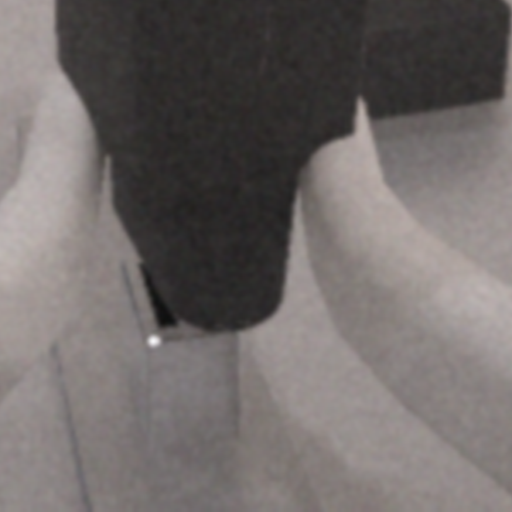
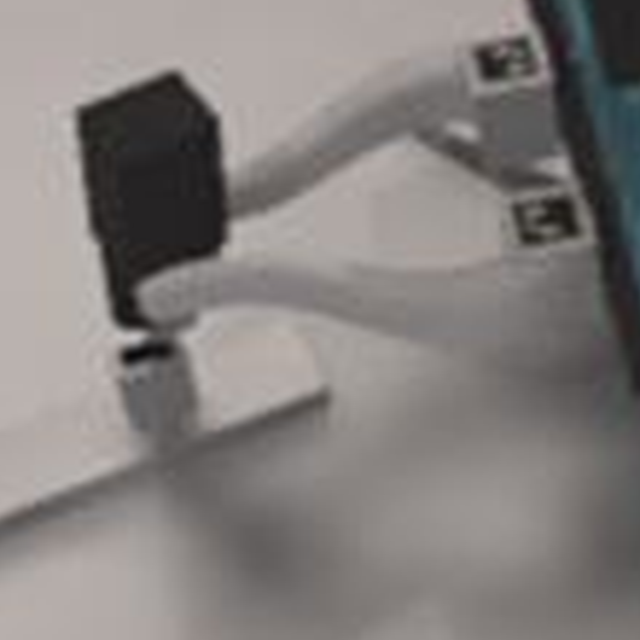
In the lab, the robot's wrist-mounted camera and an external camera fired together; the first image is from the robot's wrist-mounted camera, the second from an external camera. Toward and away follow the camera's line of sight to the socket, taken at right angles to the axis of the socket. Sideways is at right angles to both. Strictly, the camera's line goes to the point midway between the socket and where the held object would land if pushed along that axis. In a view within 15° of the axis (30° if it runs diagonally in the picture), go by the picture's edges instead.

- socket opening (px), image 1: (178, 291)
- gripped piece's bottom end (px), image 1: (192, 297)
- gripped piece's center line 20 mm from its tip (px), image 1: (196, 150)
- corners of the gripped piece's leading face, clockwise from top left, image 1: (148, 272), (197, 260), (238, 322), (186, 337)
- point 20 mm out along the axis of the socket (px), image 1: (177, 138)
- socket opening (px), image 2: (146, 351)
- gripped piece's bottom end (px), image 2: (169, 327)
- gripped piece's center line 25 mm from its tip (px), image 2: (160, 239)
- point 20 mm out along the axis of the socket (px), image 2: (127, 285)
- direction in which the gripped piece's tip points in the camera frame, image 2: [-0.06, 0.76, 0.65]
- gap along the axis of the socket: 4 mm
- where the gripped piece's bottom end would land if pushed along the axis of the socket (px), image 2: (173, 340)
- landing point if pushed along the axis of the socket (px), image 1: (192, 326)

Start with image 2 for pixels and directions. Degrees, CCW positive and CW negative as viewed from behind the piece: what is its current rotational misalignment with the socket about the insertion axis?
10.2°

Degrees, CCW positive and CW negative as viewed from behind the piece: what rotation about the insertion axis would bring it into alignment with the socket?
-10.2°

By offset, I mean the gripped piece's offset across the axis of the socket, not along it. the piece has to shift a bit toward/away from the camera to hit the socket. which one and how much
toward, 1 mm

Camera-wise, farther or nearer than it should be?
Farther

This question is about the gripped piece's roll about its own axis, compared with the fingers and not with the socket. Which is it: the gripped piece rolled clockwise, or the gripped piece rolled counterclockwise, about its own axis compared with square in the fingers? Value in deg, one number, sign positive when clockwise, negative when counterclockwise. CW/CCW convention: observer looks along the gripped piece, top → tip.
-23.1

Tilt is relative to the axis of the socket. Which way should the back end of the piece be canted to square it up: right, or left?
It should be canted left.

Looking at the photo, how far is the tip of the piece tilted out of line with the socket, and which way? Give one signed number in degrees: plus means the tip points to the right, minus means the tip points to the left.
-6.6°

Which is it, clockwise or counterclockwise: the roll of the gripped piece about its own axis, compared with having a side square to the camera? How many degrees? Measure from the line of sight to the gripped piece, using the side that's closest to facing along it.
Can't tell exactly from this view: probably between 11.0° counterclockwise and 48.0° counterclockwise. A closer look or another angle would help.

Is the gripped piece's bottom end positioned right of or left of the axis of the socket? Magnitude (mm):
6 mm right

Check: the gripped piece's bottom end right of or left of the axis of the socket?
right

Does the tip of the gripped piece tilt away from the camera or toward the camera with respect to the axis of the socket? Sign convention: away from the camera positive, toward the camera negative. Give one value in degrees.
-0.5

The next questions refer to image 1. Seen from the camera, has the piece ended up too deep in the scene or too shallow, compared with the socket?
Too shallow

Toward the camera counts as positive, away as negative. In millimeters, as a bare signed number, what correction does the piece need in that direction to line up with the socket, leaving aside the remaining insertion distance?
-6
